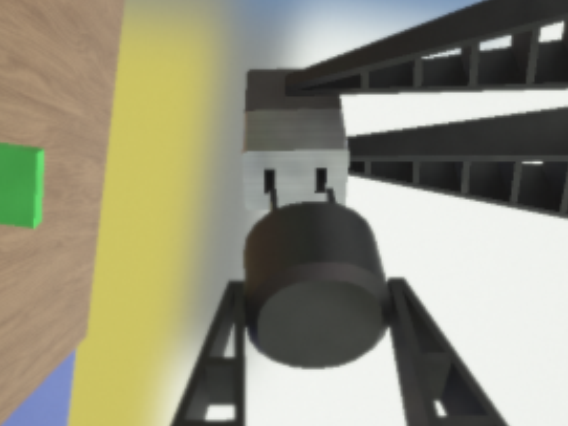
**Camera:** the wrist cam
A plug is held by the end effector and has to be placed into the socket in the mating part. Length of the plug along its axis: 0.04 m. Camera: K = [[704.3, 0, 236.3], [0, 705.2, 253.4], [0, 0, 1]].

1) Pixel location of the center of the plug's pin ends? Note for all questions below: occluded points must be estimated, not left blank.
[300, 198]
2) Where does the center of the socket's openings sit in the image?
[295, 180]
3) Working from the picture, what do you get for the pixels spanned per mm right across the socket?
4.0
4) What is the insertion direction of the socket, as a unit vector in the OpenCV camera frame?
[0.04, -0.67, 0.74]
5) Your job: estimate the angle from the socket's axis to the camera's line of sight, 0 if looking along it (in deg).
36°
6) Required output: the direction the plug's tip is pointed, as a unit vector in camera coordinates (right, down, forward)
[-0.02, -0.64, 0.77]
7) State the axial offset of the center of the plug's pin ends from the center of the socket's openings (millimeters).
15 mm
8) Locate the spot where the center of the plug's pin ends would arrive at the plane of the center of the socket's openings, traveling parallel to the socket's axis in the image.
[298, 160]
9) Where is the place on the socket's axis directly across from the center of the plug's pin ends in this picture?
[297, 219]
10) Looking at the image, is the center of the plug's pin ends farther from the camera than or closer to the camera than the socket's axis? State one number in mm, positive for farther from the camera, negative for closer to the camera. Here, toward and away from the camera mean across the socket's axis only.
-6
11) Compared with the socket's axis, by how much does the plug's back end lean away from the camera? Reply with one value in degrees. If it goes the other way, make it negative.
-2
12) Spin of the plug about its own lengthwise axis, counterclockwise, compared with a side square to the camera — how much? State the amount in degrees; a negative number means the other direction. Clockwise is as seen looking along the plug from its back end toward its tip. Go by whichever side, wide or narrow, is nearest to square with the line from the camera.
-9
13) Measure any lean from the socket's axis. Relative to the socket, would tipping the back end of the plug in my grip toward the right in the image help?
No
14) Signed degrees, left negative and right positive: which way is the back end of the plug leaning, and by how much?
+3°
